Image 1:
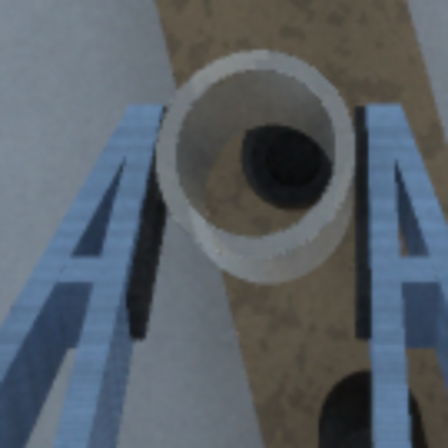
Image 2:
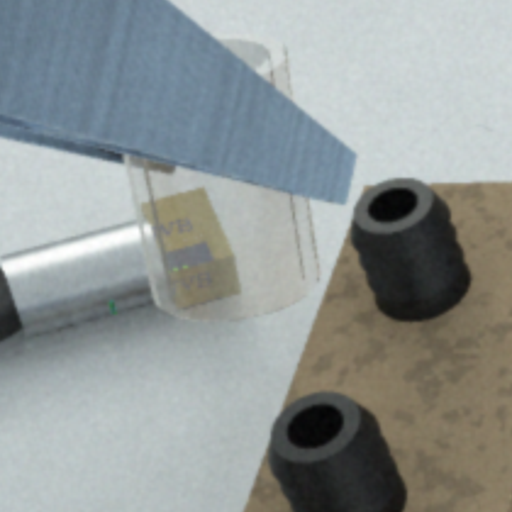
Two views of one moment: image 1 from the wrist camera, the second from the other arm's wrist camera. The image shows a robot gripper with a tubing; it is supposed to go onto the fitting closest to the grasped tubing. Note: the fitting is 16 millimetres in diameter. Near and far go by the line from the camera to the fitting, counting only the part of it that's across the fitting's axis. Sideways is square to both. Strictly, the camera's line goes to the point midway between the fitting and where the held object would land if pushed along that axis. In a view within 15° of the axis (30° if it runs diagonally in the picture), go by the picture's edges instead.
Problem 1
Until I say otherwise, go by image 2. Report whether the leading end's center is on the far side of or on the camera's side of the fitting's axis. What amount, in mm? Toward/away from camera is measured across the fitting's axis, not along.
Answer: 1.8 mm to the far side
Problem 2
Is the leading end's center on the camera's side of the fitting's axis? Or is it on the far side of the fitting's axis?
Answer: far side
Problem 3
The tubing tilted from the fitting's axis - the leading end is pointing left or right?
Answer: left
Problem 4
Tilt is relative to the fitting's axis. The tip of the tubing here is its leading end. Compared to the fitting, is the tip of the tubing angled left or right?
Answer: Left.
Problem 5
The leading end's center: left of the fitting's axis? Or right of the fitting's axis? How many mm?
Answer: 1.0 mm left
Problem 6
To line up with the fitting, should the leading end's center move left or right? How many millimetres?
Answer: 1.0 mm right
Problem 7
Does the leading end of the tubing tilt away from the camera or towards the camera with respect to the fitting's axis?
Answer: towards
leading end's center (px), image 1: (271, 193)
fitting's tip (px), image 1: (293, 159)
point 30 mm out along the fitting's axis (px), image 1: (286, 203)
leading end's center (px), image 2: (237, 284)
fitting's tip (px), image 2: (315, 426)
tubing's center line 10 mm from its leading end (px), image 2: (223, 208)
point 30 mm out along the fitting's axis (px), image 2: (237, 265)
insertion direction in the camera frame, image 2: [0.18, 0.64, 0.75]
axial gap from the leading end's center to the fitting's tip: 25.9 mm
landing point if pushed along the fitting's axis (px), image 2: (304, 420)
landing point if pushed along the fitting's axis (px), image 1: (279, 156)
